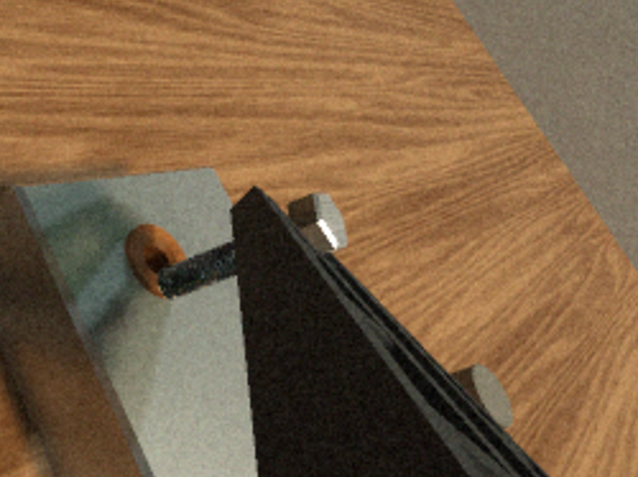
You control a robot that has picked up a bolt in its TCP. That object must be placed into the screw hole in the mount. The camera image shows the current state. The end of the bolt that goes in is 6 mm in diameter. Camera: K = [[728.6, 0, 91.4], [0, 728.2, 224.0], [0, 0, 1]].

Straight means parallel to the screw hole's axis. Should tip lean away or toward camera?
away
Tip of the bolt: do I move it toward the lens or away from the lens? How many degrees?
Away from the lens, 5.7°
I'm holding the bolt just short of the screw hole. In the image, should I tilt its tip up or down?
Down
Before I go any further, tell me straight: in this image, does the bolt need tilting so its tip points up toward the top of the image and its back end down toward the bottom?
No
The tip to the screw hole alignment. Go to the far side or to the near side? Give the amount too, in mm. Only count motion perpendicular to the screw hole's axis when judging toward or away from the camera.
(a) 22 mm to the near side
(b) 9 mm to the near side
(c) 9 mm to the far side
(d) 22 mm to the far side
c
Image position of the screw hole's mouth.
(160, 259)
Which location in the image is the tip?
(166, 285)
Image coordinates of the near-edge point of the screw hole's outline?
(151, 264)
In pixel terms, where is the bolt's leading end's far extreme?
(172, 280)
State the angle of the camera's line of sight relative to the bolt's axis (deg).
58.5
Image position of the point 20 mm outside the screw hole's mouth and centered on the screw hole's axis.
(235, 210)
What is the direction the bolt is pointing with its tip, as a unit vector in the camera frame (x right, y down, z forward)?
[-0.74, 0.36, 0.57]
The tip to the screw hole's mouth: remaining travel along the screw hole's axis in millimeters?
4 mm
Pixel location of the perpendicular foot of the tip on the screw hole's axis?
(176, 248)
